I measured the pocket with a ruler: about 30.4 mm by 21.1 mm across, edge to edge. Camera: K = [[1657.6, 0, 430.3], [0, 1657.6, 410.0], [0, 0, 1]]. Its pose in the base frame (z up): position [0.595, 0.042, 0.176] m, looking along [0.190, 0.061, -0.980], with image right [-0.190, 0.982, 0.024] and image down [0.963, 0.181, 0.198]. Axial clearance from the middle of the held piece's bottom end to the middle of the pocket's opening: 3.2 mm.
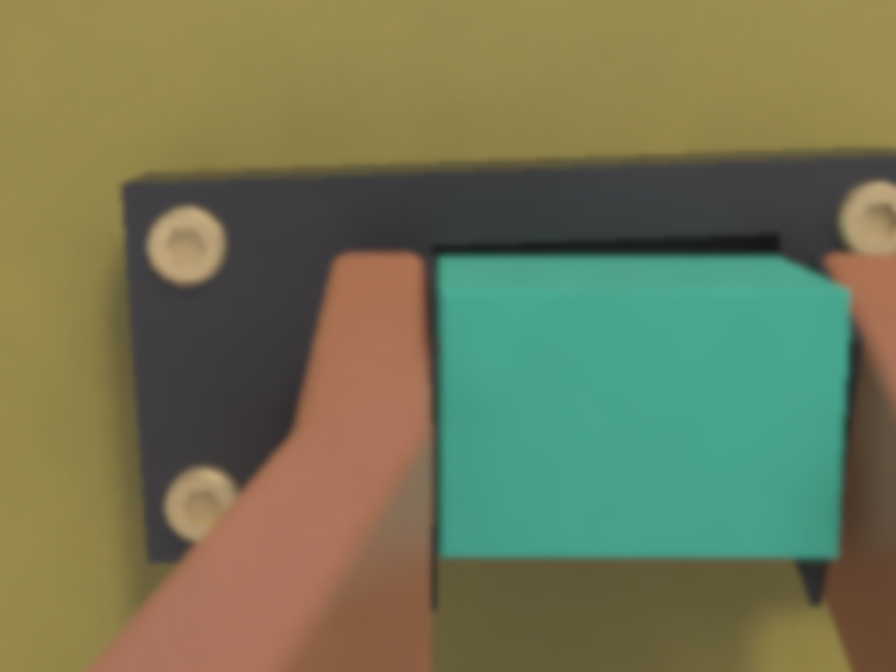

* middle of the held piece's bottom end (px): [606, 369]
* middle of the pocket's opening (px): [608, 359]
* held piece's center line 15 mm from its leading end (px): [625, 400]
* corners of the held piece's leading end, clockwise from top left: [439, 256], [777, 256], [768, 479], [439, 479]
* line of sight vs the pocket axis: 12 deg
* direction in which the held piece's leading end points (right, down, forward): [0.00, -0.18, 0.98]
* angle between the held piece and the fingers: 21 deg
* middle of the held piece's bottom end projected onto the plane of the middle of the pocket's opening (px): [601, 363]
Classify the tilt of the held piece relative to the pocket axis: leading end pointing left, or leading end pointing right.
right
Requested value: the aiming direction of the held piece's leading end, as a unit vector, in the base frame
[0.01, 0.03, -1.00]
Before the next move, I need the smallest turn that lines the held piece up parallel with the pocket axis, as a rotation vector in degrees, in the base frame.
[-2, 1, 0]
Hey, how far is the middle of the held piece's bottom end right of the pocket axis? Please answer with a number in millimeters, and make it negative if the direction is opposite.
-1
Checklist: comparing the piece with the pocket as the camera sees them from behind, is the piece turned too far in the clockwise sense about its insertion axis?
Yes
